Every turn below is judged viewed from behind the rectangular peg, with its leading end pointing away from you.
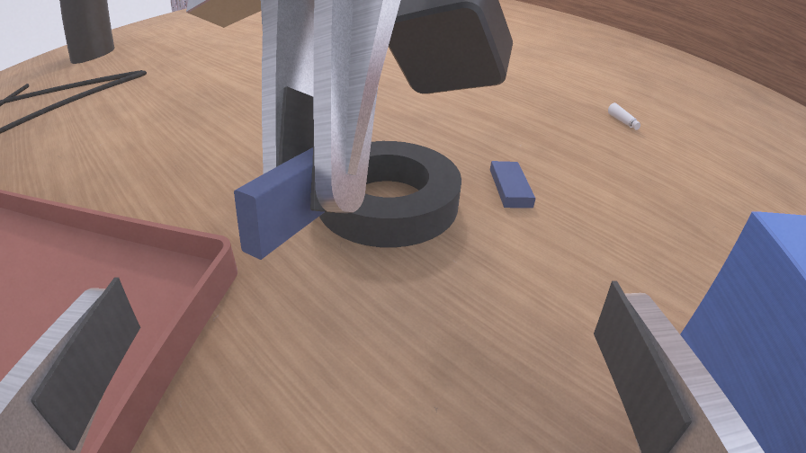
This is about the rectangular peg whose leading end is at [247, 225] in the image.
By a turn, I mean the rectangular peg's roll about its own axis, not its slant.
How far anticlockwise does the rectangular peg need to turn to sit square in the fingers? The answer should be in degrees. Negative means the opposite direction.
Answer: -19.3
